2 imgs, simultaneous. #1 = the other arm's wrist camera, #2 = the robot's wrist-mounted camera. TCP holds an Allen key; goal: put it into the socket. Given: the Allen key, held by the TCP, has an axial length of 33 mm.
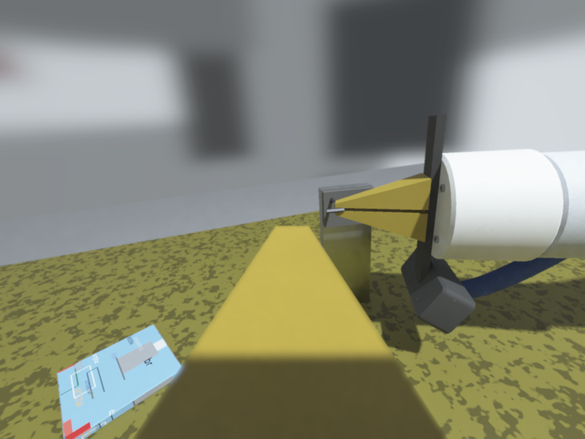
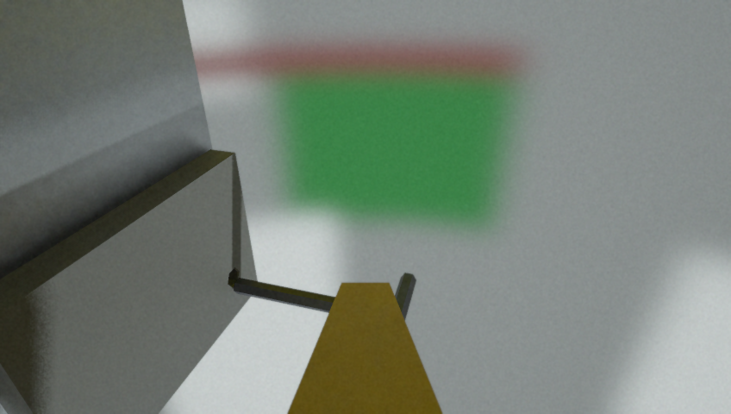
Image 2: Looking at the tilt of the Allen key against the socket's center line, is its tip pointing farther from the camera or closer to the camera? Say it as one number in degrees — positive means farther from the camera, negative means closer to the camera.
-1
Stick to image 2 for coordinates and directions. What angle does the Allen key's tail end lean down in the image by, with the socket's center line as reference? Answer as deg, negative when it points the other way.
-1
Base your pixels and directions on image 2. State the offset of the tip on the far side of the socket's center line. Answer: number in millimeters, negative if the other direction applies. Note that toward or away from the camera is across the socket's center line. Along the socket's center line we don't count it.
1.9
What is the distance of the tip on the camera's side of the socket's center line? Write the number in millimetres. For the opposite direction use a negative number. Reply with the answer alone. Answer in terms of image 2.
-1.9
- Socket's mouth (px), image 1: x=332, y=201
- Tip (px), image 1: x=331, y=199
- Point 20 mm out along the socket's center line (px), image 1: x=338, y=208
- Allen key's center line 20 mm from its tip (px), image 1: x=337, y=205
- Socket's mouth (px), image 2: x=233, y=277
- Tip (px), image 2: x=237, y=285
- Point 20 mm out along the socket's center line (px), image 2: x=331, y=298
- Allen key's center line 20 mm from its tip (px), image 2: x=334, y=305
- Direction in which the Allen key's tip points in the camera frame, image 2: [-0.96, -0.14, 0.24]
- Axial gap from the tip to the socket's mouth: 0.2 mm
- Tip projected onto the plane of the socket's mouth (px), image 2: x=236, y=285
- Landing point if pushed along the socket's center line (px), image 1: x=331, y=198
